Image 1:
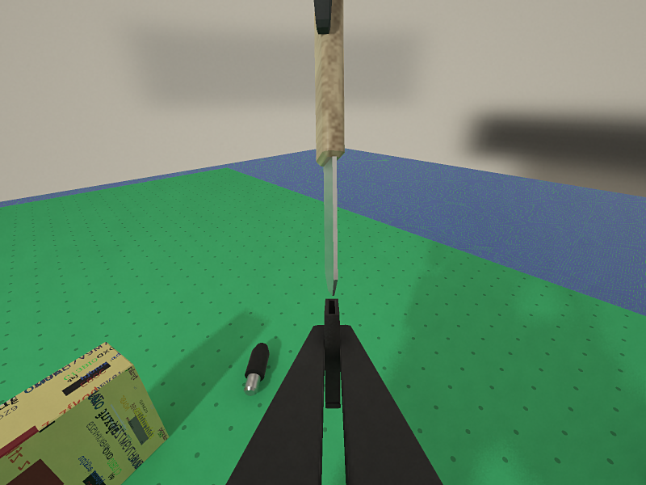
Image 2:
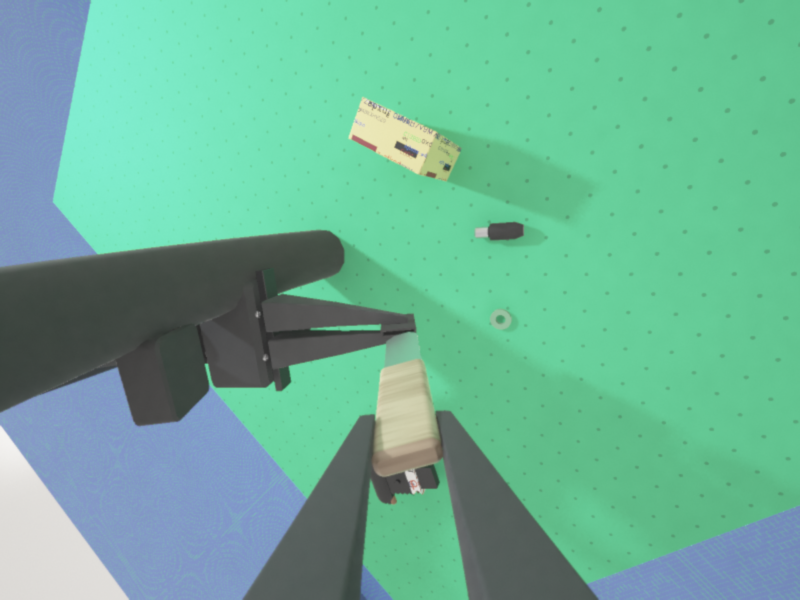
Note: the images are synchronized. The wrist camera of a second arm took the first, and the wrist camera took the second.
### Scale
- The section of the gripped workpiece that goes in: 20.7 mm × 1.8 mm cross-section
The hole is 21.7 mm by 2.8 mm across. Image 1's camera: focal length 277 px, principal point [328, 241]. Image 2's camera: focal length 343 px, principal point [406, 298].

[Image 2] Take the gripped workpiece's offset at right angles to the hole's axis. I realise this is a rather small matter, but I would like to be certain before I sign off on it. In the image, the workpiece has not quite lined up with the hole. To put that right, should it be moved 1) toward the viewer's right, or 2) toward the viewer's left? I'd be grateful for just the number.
2

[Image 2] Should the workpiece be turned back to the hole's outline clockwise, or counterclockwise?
clockwise

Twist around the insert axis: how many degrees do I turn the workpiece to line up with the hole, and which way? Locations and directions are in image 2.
11°, clockwise

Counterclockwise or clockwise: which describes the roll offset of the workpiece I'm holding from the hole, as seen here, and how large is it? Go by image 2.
Counterclockwise, 11°.

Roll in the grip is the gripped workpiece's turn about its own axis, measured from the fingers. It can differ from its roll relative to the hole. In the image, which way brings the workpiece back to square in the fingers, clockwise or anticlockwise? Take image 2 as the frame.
clockwise
